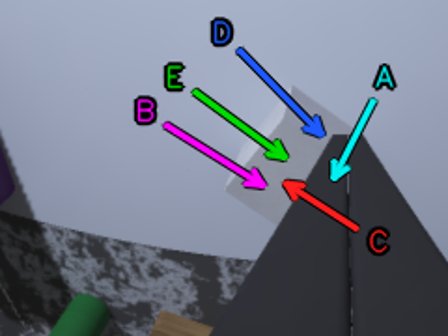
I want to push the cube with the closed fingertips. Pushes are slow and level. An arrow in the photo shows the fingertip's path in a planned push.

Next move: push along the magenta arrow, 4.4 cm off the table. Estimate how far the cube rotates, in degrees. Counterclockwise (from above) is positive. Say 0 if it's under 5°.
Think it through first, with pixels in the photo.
The push goes from (166, 125) to (262, 185).
In the photo, it goes mostly right.
The center of mass is at (298, 162). Projected to the push's height, it's at (296, 179).
The push's line passes below the center of mass.
Pushing right, below the center of mass, turns it counterclockwise.
Answer: 26
